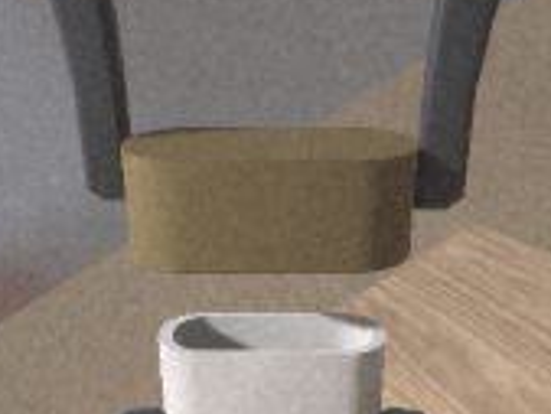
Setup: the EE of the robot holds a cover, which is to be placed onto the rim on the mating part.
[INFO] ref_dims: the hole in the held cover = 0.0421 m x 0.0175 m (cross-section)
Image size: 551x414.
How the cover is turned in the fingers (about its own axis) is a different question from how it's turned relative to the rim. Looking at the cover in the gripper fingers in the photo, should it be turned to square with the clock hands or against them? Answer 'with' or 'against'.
with
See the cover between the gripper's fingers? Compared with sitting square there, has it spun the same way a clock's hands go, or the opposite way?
It has spun the opposite way to a clock's hands, by 5.5°.
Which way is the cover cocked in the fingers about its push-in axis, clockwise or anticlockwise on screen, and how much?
anticlockwise, 5.5°
